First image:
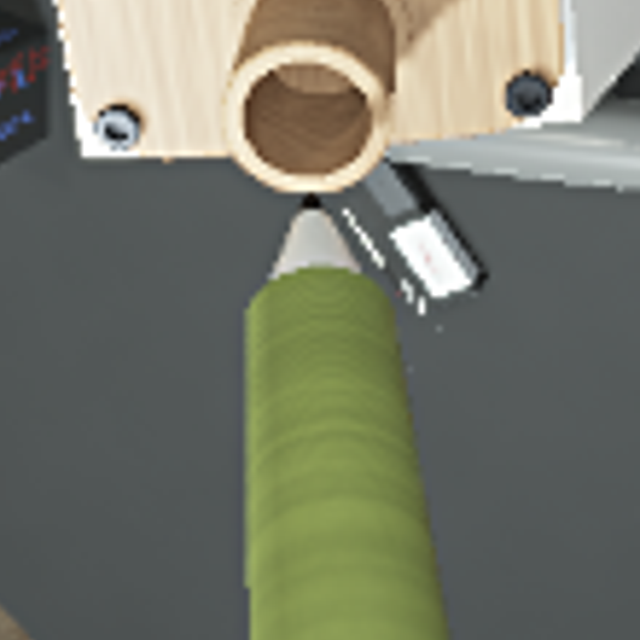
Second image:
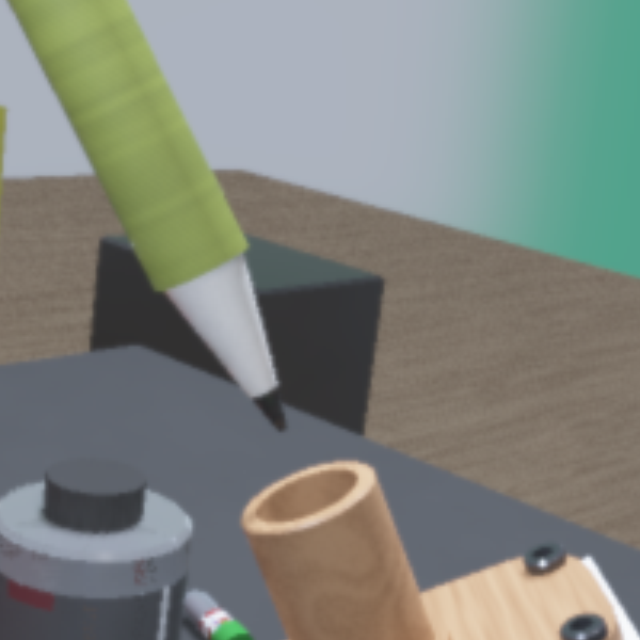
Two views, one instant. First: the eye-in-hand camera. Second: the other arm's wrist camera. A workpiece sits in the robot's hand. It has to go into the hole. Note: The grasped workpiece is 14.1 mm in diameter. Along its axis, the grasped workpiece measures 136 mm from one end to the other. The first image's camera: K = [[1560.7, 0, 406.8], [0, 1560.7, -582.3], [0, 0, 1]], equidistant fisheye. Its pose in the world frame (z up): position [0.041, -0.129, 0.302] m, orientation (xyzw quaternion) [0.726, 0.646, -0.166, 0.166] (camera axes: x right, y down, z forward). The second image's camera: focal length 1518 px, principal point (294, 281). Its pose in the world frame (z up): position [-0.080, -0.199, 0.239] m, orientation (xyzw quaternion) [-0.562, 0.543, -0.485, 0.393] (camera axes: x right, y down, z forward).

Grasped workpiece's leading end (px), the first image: (310, 197)
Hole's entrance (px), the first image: (306, 120)
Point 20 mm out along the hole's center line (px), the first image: (293, 199)
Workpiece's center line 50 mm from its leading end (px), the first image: (335, 485)
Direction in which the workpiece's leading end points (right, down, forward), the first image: [-0.09, -0.02, 1.00]
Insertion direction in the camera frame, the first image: [0.01, 0.02, 1.00]
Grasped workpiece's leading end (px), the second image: (283, 429)
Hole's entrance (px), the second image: (306, 495)
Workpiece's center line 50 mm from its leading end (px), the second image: (119, 104)
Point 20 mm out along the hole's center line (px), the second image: (255, 363)
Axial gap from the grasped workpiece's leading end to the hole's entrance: 8 mm
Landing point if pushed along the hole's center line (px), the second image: (302, 480)
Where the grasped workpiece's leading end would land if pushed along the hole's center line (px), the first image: (315, 167)
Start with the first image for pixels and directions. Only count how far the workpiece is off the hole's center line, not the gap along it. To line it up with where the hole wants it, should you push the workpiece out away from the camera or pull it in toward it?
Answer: Pull in
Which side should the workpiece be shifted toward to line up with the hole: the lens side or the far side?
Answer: the lens side
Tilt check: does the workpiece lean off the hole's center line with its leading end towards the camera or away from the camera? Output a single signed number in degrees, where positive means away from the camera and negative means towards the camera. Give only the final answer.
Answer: -2
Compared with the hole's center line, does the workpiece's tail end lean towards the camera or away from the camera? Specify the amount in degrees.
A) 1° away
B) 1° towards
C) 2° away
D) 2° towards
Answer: C
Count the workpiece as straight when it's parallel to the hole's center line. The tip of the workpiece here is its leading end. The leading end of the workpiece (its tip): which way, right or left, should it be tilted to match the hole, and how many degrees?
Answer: Right, 6°
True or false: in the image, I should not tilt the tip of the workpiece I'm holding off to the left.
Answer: True
